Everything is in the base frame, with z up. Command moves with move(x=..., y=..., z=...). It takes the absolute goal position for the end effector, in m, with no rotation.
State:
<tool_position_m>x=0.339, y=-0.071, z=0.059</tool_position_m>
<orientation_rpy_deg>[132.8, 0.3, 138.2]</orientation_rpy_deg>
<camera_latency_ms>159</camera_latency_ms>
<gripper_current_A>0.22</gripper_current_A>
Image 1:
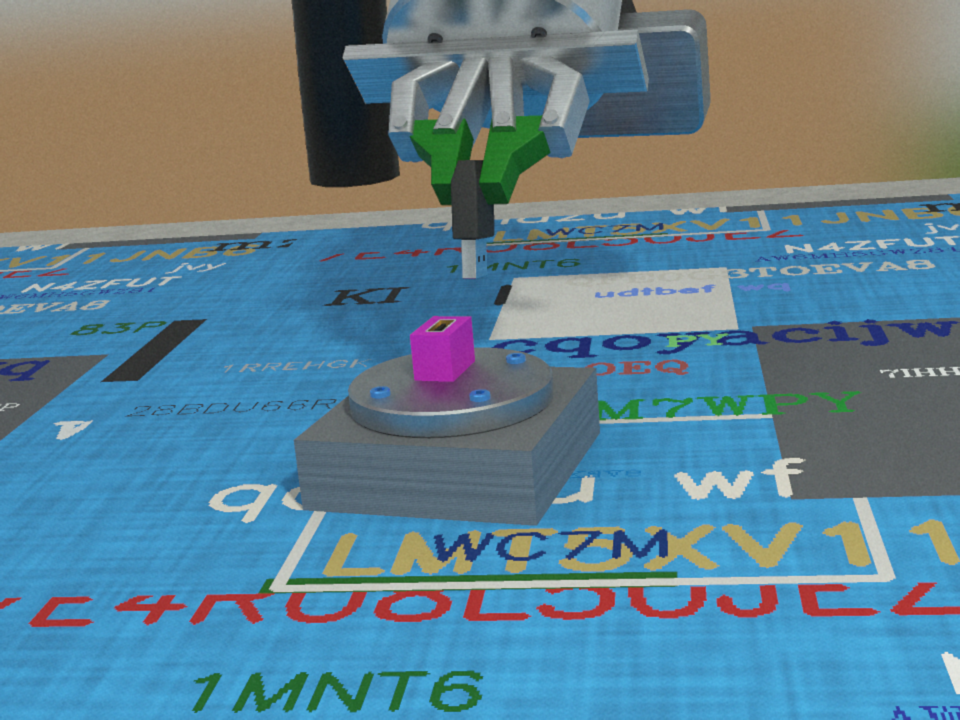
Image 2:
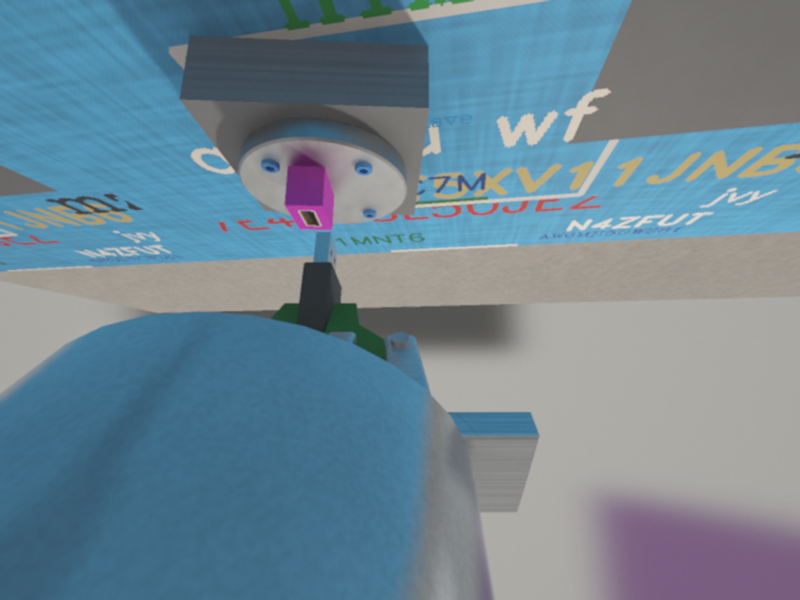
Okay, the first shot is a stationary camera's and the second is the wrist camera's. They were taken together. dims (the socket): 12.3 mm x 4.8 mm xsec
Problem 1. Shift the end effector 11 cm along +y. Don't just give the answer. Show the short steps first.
Now at x=0.339, y=-0.071, z=0.059
Move by x=0.000, y=0.110, z=0.000
x: 0.339 + 0.000 = 0.339
y: -0.071 + 0.110 = 0.039
z: 0.059 + 0.000 = 0.059
So: move(x=0.339, y=0.039, z=0.059)
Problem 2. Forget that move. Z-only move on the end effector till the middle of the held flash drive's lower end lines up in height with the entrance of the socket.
move(x=0.339, y=-0.071, z=0.046)
